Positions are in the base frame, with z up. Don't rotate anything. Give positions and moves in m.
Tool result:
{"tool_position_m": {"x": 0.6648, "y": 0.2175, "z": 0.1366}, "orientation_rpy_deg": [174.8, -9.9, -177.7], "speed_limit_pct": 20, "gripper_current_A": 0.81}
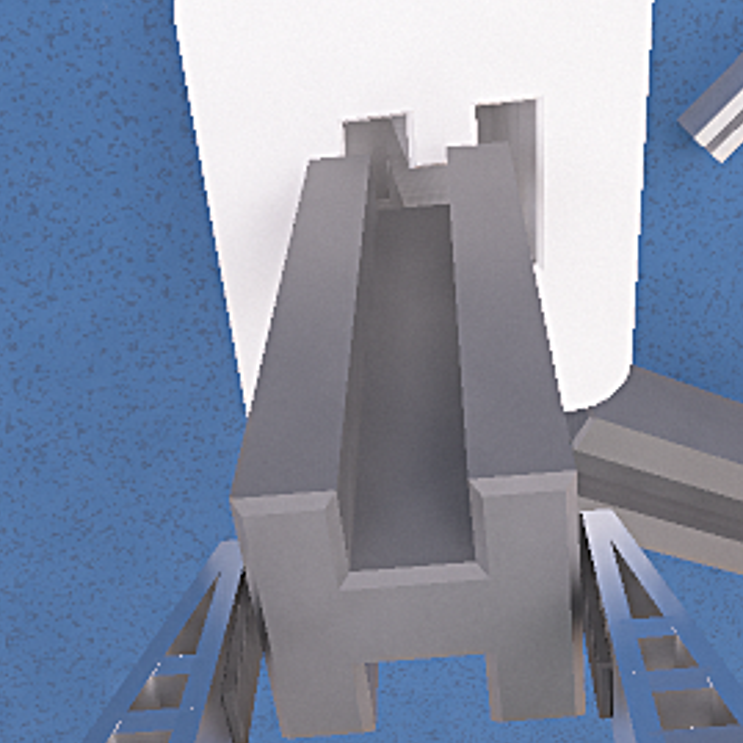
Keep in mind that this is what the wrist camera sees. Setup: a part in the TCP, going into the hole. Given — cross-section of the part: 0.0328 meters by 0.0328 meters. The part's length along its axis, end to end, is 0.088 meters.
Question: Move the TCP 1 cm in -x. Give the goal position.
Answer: {"x": 0.6548, "y": 0.2175, "z": 0.1366}
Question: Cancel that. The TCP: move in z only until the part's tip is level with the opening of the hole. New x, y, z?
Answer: {"x": 0.6648, "y": 0.2175, "z": 0.1308}
